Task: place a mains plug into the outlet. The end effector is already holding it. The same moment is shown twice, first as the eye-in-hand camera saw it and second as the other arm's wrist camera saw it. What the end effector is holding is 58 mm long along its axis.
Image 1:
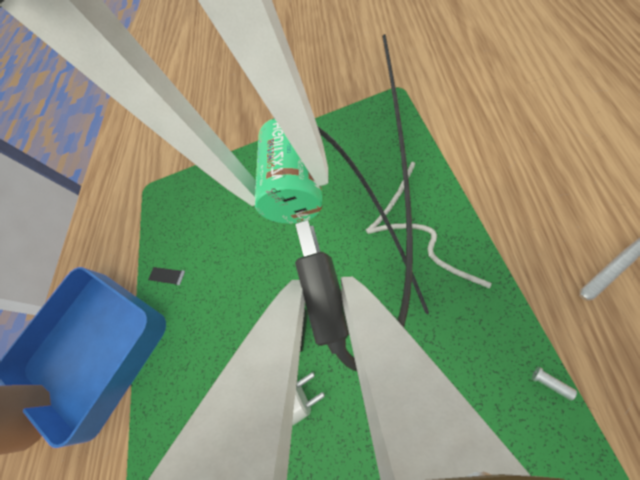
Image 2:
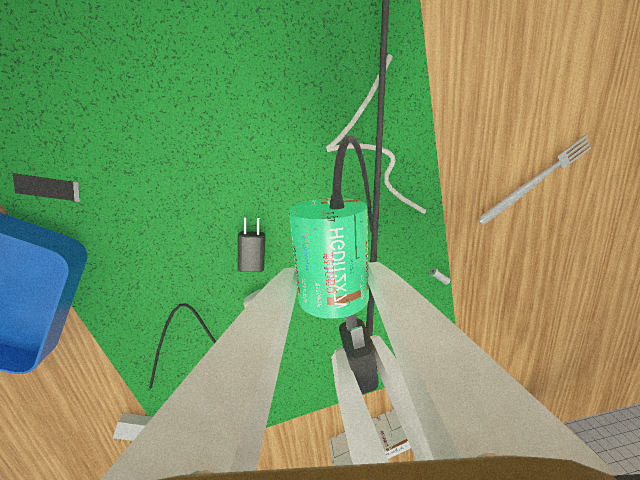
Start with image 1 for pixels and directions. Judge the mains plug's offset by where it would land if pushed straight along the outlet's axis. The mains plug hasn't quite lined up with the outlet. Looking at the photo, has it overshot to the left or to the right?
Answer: It has overshot to the right.
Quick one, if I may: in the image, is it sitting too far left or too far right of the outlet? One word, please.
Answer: right
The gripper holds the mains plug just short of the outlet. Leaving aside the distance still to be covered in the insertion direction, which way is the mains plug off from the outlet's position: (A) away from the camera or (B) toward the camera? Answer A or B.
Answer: B
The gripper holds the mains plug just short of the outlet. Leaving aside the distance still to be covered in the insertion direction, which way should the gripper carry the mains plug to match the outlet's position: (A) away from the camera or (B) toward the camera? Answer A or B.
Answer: A
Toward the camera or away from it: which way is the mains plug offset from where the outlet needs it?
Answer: Toward
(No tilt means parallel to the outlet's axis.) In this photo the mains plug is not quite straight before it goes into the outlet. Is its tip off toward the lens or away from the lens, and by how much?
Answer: Toward the lens, 13.2°
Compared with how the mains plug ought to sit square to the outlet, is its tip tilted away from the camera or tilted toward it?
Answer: Toward it
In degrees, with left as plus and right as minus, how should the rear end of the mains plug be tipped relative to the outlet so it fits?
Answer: +13.1°
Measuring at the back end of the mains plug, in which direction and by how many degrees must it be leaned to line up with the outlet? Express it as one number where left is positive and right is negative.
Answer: +13.1°
